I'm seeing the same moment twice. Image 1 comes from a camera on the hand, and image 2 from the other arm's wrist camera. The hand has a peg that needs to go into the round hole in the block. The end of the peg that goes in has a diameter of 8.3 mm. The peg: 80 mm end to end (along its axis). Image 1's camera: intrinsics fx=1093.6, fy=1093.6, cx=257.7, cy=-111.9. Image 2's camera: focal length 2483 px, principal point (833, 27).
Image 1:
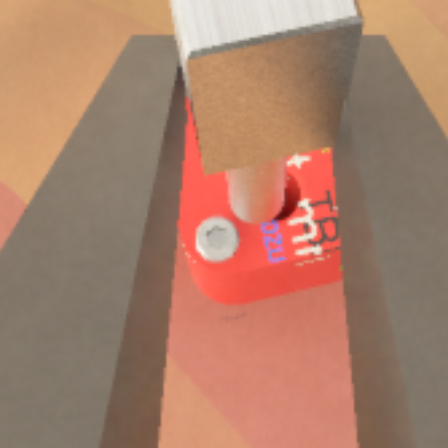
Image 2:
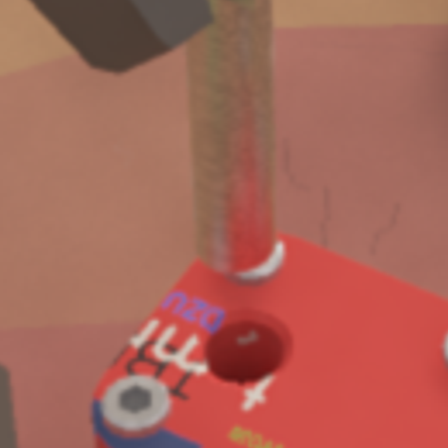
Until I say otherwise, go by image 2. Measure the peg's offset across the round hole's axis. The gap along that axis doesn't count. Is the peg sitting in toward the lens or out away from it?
out

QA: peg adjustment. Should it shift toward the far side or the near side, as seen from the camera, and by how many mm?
Near side, 4 mm
